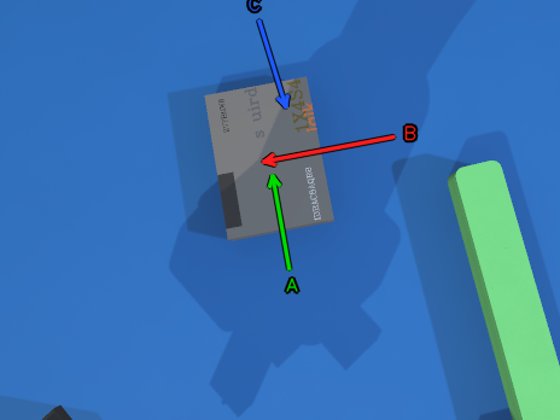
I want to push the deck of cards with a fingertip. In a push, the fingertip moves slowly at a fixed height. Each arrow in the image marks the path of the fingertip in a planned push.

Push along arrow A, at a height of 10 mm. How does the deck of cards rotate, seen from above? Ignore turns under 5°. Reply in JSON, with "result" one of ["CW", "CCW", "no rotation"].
{"result": "no rotation"}
